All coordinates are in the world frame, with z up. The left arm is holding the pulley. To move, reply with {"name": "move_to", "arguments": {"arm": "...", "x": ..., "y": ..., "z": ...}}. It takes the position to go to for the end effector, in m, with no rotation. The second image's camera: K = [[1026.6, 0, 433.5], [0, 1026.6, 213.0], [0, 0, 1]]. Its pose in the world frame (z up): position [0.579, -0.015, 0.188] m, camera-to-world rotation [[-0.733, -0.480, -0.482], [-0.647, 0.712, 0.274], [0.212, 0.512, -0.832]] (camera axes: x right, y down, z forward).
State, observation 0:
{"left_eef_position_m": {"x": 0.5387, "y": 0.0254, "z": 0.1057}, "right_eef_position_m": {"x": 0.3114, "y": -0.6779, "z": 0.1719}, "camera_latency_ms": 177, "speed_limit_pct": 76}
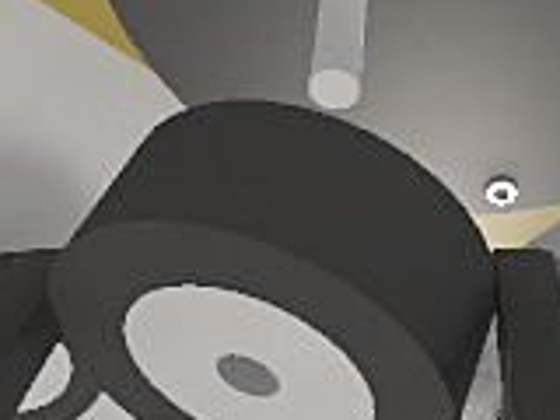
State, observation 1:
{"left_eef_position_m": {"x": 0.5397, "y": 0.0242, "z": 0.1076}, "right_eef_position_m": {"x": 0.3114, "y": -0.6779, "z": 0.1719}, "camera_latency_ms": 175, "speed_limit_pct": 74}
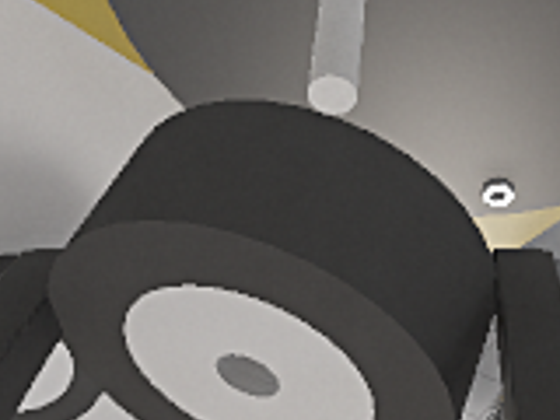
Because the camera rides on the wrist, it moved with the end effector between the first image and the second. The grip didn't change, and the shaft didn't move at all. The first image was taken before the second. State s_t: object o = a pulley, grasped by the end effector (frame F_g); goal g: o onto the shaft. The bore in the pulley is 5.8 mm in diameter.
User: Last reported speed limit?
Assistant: 74%
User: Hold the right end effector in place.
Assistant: {"name": "move_to", "arguments": {"arm": "right", "x": 0.3114, "y": -0.6779, "z": 0.1719}}
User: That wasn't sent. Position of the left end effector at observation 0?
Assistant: {"x": 0.5387, "y": 0.0254, "z": 0.1057}
